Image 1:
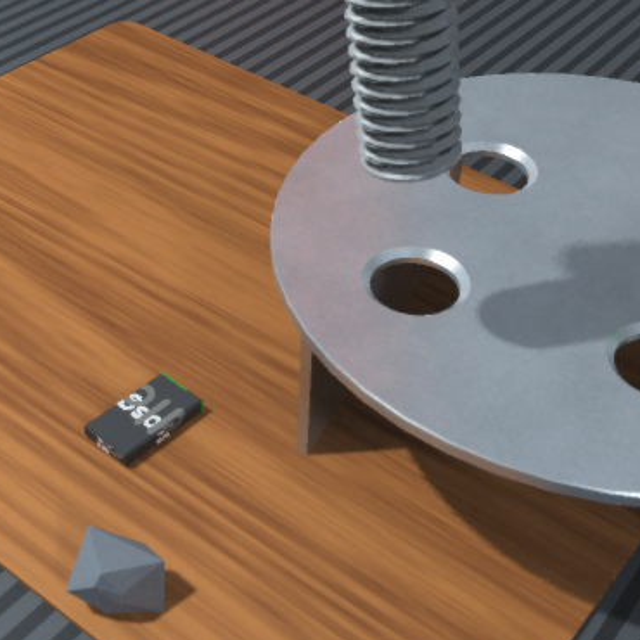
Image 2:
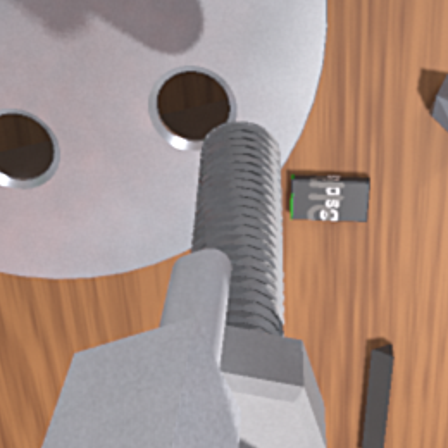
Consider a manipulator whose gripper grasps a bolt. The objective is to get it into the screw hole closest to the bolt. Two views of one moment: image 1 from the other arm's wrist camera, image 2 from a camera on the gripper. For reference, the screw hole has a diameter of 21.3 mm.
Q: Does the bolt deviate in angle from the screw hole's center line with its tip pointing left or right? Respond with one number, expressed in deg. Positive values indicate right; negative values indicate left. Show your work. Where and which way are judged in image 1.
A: Tip at [410, 159]
20 mm back along its center line: [404, 58]
If it were straight, that would be at [422, 62]
The difference has a component of 19.2 px left
At about 5.58 px/mm, that's 19.2 / 5.58 = 3.4 mm
Its back end leans asin(3.4 / 20) = 10° that way, so its tip points right
So: 10
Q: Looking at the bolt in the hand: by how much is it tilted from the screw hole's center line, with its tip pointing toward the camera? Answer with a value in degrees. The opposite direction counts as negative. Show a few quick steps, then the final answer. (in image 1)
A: If it were straight, the bolt would be seen about 58° from end-on
It's seen about 63° from end-on
Its back end leans 63 - 58 = 5° away from the camera, so its tip points toward the camera
So: 5
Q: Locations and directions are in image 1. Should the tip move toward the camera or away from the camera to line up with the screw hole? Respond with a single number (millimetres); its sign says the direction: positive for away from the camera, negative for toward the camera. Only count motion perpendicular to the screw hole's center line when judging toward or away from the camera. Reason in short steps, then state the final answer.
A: Image 1: tip at [410, 159], screw hole at [415, 279]
Image 2: tip at [240, 153], screw hole at [192, 109]
Let g be the gap along the axis, d the offset away from image 1's camera, and s the offset to the right in image 1
s ≈ -4.3 mm
In image 1 it looks 22.6 mm out along the axis: 0.78 g + 0.62 d + 0.01 s = 22.6
In image 2 it looks 14.0 mm across the axis (right is positive): -0.67 d - 0.75 s = 14.0
Solving: g = 41.8 mm, d = -16.1 mm
So: 16.1
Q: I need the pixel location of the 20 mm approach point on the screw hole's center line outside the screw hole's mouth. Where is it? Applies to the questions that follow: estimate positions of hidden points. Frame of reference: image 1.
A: [425, 208]
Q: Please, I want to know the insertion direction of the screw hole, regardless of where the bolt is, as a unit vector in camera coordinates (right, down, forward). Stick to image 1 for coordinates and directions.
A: [-0.04, 0.69, 0.72]
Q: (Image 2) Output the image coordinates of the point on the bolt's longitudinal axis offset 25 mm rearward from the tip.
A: [238, 217]
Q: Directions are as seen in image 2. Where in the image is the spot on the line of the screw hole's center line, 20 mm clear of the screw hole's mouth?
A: [185, 136]
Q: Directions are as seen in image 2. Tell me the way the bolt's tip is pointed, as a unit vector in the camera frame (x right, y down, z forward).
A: [-0.02, -0.68, 0.73]
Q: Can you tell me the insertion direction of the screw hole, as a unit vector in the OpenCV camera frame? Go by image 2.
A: [0.00, -0.53, 0.85]
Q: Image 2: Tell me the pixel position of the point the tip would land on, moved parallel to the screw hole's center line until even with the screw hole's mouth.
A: [248, 93]
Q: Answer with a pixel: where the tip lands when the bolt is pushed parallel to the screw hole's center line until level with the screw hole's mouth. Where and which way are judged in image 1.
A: [391, 322]
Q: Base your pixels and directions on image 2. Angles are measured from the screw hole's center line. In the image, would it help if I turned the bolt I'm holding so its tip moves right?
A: Yes
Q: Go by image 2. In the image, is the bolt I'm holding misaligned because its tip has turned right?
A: No
